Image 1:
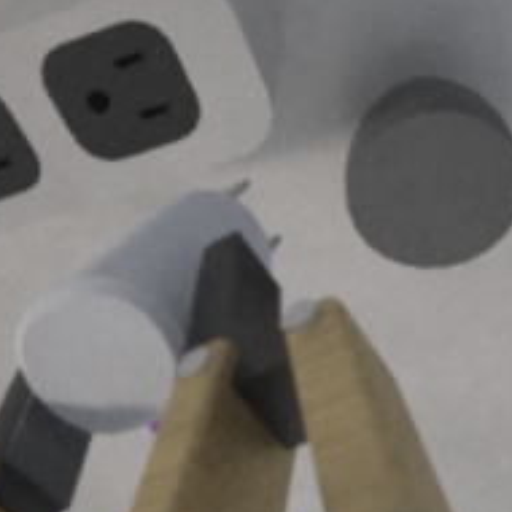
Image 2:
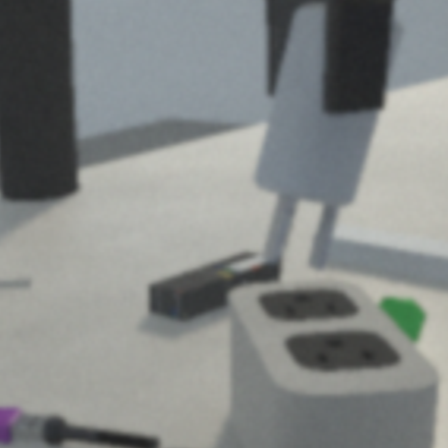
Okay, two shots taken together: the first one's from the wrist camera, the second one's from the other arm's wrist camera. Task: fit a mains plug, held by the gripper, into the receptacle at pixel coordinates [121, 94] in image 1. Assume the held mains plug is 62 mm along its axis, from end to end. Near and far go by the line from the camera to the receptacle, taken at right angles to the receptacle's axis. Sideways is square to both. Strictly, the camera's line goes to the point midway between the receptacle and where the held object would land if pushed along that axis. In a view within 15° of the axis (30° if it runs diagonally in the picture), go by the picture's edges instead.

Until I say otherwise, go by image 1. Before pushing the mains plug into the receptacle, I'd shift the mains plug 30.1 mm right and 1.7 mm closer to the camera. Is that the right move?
Not yet. That move goes the wrong way. Tilt the mains plug's tail end 15.2° right and 7.6° farther from the camera, pivoting on its tip. Twist it 10.4° clockwise, as seen from its tail end. Move the mains plug 30.1 mm left and 1.7 mm closer to the camera. Then guide it straight in.
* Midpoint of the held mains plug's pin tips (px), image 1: (231, 225)
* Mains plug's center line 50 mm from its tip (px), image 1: (132, 328)
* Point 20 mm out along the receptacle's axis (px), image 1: (103, 134)
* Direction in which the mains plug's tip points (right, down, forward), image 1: [0.20, -0.43, 0.88]
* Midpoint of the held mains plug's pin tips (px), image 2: (283, 261)
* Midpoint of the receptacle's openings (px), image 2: (340, 349)
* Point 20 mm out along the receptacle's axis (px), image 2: (343, 283)
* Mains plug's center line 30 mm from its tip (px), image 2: (315, 145)
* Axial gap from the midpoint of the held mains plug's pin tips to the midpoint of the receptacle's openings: 34.5 mm
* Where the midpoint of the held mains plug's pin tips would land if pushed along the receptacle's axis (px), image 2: (281, 383)
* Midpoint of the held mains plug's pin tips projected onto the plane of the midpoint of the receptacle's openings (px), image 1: (246, 147)

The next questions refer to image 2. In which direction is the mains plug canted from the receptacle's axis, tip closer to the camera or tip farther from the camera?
Closer

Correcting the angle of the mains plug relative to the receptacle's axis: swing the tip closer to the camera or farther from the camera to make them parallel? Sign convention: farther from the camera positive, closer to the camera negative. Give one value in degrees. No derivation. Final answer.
10.3
